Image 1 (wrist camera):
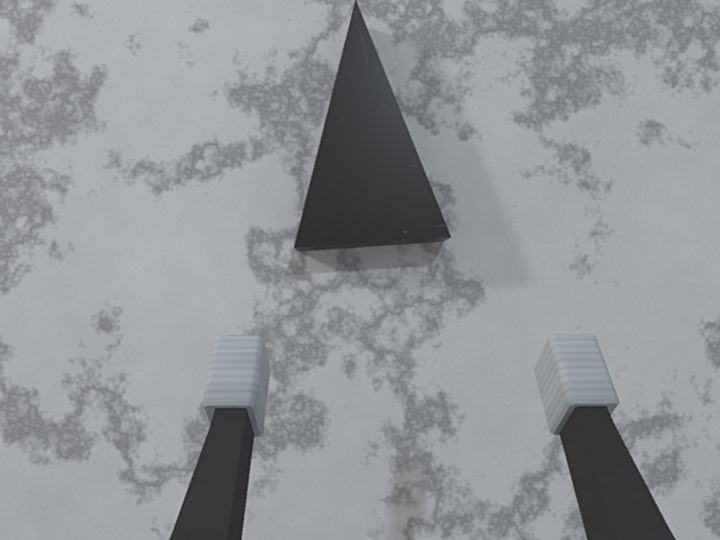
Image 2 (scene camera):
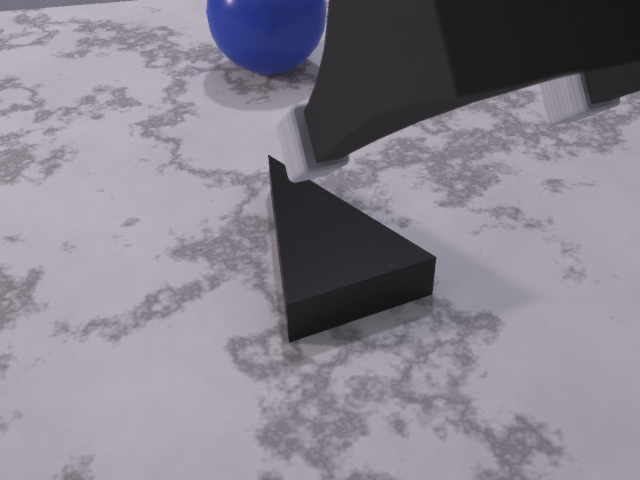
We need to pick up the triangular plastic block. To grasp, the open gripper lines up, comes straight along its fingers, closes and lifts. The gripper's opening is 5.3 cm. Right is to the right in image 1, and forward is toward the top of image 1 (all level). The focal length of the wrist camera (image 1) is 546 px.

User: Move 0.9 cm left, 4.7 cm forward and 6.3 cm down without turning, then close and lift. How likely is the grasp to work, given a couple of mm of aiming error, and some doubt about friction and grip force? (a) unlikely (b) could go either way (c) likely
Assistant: b

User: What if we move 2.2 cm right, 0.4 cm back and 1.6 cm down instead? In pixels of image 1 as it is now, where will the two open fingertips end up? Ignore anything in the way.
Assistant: (378, 365) and (613, 364)

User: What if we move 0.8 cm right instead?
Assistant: (310, 353) and (582, 352)
